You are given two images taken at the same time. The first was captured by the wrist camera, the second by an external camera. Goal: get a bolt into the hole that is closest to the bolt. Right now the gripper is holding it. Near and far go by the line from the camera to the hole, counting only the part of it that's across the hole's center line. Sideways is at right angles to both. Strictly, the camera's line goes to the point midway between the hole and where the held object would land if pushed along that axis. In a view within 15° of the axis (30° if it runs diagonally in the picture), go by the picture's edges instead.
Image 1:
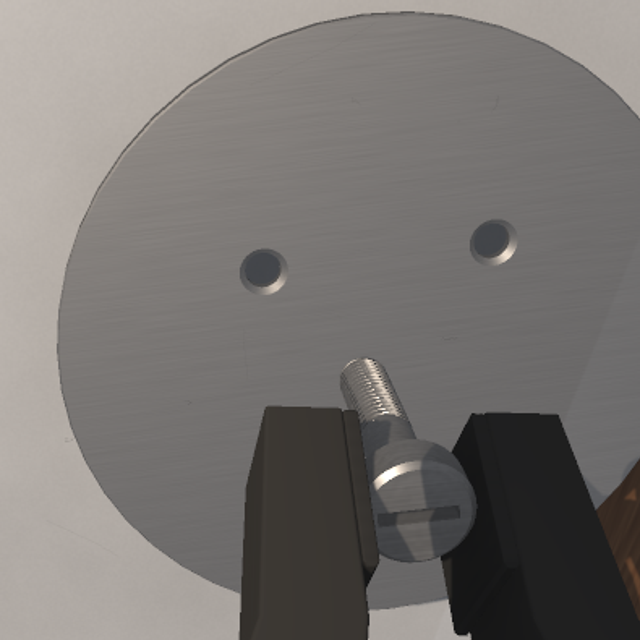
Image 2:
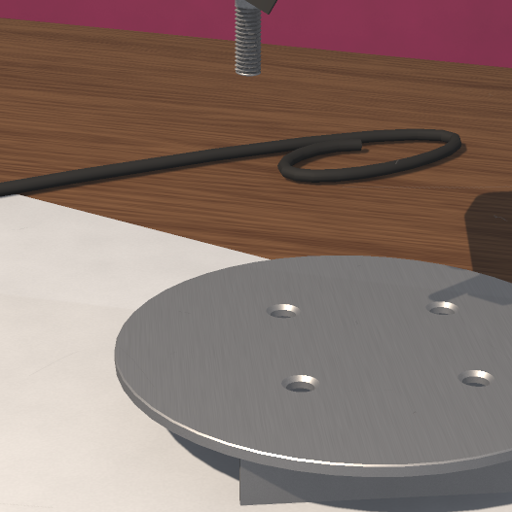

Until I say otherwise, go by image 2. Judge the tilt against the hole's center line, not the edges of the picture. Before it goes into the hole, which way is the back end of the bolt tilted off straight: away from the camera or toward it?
The back end is tilted 2.1° toward the camera.
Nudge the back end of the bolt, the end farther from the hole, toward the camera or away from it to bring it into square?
Away from it
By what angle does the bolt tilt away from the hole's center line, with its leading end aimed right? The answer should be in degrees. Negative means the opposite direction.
0.1
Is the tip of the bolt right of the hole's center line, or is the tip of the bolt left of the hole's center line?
Left
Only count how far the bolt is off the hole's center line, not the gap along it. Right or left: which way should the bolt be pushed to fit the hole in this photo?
It should be pushed to the right.
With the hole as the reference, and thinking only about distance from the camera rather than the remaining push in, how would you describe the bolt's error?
Further from the camera than the target
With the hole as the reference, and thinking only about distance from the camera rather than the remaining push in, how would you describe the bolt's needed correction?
Closer to the camera
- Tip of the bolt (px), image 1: [362, 378]
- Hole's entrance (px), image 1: [263, 272]
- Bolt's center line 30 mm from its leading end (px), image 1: [416, 510]
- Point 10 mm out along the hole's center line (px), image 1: [270, 289]
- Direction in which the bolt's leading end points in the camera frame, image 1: [-0.03, -0.40, 0.92]
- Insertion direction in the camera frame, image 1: [-0.07, -0.40, 0.91]
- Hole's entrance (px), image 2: [300, 383]
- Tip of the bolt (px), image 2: [248, 72]
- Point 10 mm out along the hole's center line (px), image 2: [301, 347]
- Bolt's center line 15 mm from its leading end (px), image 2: [248, 7]
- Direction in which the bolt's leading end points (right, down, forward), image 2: [-0.08, 0.88, 0.47]
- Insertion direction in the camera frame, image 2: [-0.08, 0.90, 0.43]
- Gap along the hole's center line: 78.2 mm
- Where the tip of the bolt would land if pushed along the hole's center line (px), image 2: [246, 378]
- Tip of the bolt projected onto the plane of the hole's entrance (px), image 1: [276, 204]
